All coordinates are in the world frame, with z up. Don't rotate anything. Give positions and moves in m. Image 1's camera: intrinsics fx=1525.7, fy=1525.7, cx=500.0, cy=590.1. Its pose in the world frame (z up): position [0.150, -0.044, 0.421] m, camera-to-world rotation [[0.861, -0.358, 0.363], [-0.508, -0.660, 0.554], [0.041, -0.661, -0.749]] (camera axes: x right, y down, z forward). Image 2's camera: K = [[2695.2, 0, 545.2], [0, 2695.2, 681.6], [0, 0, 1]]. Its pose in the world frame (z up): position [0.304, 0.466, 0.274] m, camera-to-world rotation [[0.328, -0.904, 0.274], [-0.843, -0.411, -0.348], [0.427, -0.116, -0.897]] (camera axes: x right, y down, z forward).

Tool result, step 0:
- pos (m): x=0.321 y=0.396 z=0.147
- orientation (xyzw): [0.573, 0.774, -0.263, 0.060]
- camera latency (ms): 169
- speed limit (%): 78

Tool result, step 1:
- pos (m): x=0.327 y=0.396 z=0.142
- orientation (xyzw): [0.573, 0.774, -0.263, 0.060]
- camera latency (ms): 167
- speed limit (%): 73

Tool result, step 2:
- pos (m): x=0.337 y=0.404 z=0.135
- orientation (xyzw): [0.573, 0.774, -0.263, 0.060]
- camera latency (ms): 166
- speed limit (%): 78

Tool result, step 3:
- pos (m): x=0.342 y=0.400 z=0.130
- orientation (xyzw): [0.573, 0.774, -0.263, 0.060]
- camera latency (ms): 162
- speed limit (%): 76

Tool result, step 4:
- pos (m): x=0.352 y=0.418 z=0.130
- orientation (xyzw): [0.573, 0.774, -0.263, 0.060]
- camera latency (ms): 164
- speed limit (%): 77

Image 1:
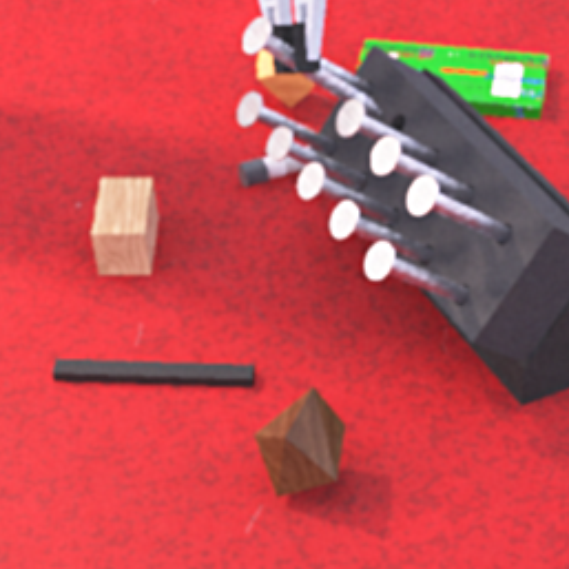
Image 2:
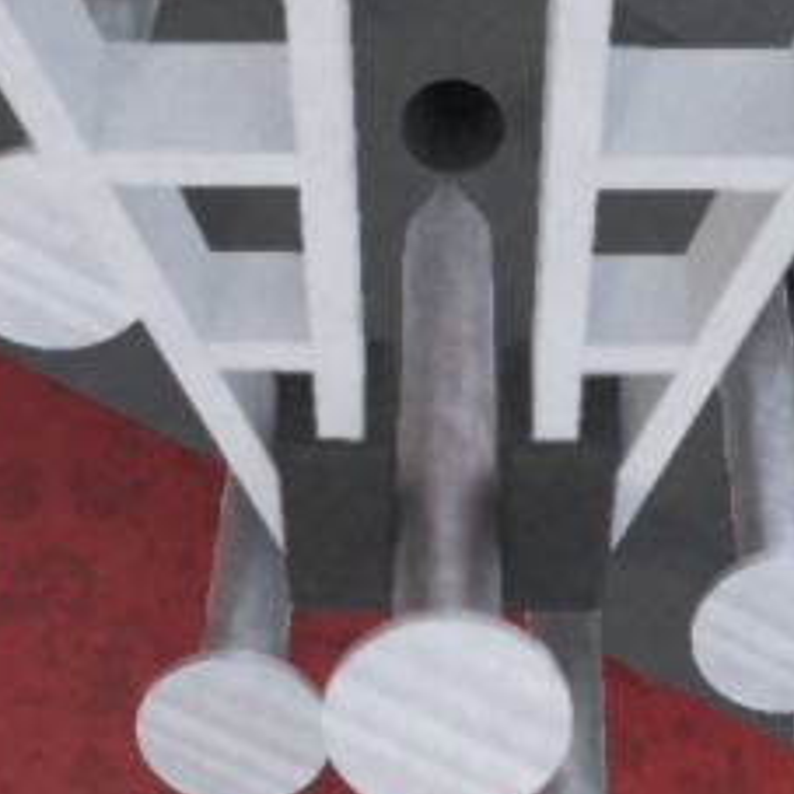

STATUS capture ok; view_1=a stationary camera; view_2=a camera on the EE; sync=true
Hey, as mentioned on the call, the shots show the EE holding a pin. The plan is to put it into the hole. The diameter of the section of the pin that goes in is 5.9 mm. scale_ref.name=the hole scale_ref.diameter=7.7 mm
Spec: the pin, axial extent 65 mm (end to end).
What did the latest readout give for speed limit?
77%

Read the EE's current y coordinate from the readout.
0.418 m

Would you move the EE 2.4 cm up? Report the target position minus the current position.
x=0.000 y=0.000 z=0.024
